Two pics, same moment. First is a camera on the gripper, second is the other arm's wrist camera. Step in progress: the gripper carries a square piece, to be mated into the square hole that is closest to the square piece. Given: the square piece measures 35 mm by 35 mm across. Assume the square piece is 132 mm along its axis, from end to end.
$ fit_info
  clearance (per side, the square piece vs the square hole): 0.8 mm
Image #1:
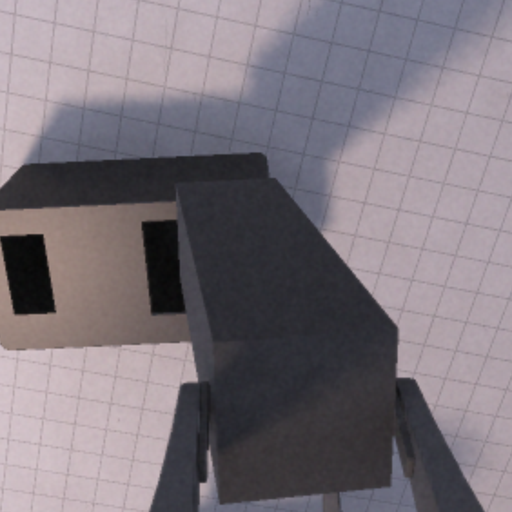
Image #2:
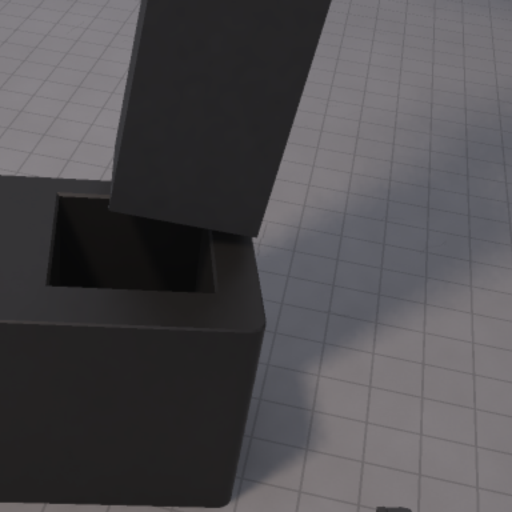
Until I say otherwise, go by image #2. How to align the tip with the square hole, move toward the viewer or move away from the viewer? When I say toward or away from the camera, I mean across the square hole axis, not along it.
Toward
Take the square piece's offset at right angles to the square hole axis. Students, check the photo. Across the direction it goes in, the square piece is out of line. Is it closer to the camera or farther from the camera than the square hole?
Farther
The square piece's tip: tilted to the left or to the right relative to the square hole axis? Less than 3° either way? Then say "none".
Left
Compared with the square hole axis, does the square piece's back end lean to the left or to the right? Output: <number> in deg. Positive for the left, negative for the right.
-7
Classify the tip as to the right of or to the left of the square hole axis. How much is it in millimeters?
11 mm right
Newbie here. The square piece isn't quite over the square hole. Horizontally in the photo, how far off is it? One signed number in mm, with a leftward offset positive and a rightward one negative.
-11 mm
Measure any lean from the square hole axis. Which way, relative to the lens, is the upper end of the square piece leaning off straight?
Away from the lens
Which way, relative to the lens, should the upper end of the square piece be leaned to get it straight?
Toward the lens
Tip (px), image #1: (227, 228)
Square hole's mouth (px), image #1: (197, 267)
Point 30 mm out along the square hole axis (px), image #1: (193, 303)
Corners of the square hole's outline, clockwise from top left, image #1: (143, 222), (245, 218), (249, 309), (153, 314)
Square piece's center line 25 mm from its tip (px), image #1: (236, 250)
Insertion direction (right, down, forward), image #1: [-0.01, -0.40, 0.92]
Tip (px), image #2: (182, 188)
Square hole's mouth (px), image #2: (132, 239)
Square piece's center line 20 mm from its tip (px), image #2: (201, 111)
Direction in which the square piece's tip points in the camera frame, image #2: [-0.21, 0.75, 0.62]
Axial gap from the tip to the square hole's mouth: 5 mm
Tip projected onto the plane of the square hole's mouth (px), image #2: (180, 204)
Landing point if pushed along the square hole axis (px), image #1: (227, 224)
